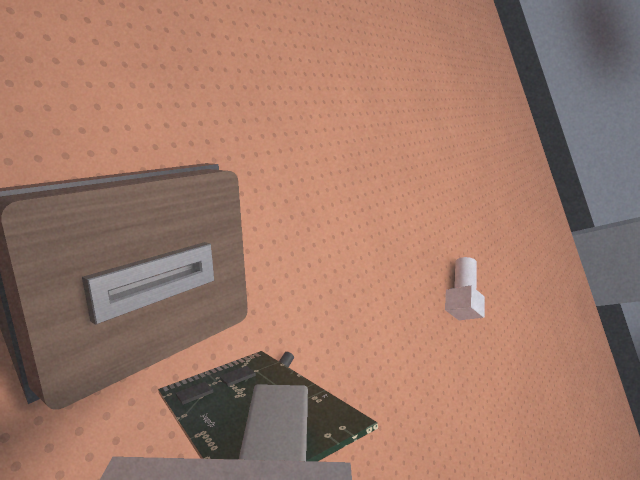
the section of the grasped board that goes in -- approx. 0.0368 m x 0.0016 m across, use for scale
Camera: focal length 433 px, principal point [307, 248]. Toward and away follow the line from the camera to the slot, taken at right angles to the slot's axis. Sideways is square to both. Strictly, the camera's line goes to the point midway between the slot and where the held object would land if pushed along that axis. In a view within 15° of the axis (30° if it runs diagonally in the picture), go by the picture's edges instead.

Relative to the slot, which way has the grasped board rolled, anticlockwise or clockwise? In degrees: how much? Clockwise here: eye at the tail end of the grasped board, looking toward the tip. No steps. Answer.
1 deg anticlockwise

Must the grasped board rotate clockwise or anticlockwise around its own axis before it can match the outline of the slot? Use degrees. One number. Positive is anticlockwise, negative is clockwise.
-1

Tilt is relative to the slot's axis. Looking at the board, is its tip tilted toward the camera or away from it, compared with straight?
away

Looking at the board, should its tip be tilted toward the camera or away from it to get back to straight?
toward

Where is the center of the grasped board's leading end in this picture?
[213, 370]

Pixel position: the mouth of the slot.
[159, 280]

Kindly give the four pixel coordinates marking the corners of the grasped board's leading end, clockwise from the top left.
[157, 388], [261, 350], [262, 354], [158, 393]

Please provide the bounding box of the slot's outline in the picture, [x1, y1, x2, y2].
[109, 262, 201, 301]

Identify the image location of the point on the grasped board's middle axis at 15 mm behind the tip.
[229, 385]

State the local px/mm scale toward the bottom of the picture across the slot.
2.6

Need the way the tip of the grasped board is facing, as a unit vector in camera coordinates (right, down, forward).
[-0.52, -0.06, 0.85]

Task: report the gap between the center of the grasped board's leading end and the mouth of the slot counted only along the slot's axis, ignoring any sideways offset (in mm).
38

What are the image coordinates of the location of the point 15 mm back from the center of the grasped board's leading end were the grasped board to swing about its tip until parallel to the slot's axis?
[242, 386]

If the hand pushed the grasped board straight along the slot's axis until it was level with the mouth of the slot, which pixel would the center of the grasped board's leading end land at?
[152, 337]

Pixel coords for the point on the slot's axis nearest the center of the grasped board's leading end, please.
[222, 304]
